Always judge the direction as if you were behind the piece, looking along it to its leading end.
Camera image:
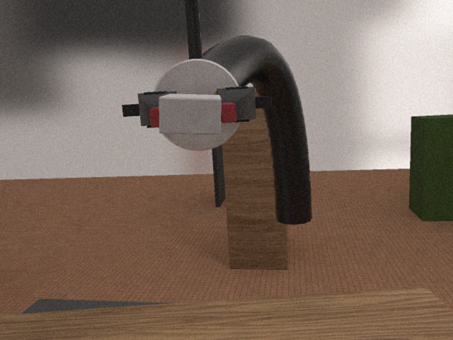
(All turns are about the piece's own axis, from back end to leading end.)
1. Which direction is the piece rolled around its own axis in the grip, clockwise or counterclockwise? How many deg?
5 degrees counterclockwise
